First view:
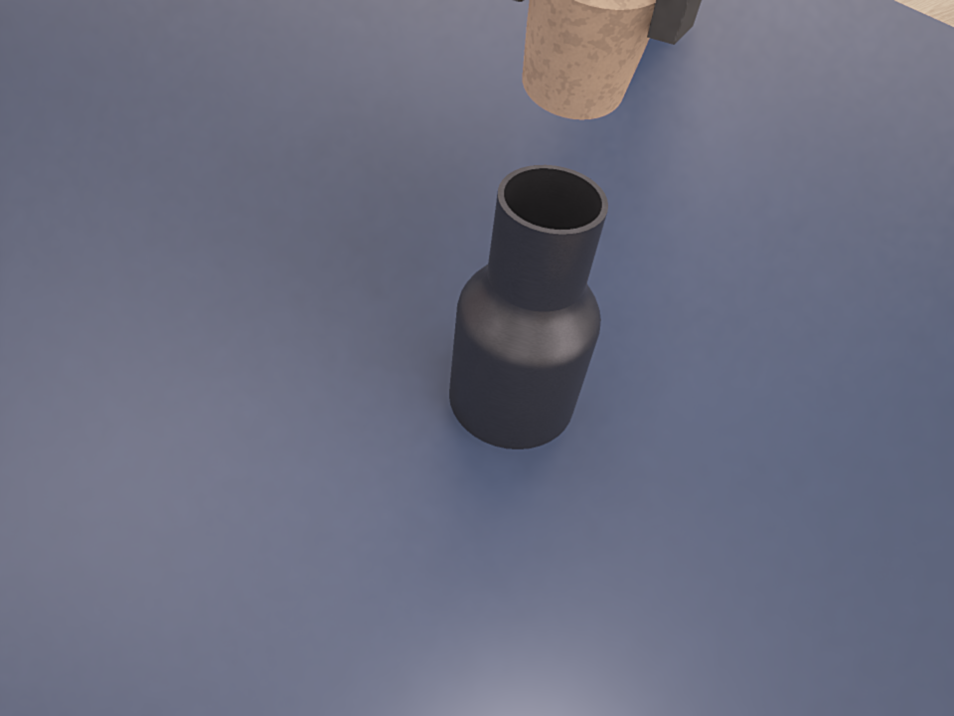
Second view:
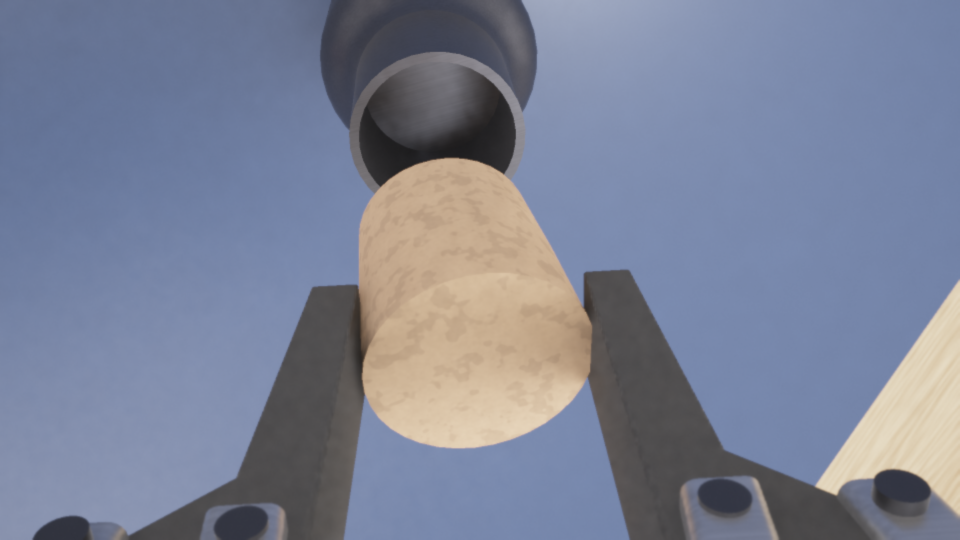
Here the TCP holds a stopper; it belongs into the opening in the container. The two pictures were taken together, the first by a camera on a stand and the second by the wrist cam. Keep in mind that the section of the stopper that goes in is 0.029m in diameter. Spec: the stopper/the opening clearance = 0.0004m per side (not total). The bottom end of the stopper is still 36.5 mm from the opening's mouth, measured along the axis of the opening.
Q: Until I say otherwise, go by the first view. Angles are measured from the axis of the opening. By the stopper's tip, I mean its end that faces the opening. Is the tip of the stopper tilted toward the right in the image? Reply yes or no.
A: no
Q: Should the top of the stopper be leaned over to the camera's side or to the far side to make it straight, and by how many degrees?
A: To the far side, 10 degrees.
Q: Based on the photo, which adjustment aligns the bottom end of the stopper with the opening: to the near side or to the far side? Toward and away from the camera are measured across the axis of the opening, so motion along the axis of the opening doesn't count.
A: Far side
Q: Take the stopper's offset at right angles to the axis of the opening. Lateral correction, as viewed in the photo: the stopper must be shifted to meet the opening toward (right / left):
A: Right
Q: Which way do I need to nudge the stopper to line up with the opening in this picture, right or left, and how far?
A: Right, 1 mm
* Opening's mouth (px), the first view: x=553, y=197
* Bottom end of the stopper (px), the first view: x=573, y=83
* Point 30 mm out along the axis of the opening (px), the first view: x=572, y=105
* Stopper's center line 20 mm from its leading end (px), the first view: x=591, y=11
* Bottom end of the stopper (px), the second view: x=444, y=232
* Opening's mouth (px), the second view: x=437, y=138
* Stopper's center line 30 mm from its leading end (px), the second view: x=479, y=362
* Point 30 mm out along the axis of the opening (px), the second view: x=445, y=205
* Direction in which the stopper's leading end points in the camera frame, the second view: [-0.18, -0.60, 0.78]
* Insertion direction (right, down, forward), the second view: [-0.08, -0.48, 0.87]
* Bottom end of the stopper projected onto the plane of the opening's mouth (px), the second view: x=435, y=146
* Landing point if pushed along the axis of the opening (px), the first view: x=549, y=199
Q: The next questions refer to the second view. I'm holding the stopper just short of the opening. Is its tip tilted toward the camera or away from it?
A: Toward the camera.
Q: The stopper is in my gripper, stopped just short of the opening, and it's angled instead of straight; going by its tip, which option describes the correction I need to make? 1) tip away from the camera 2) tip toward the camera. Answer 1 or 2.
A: 1
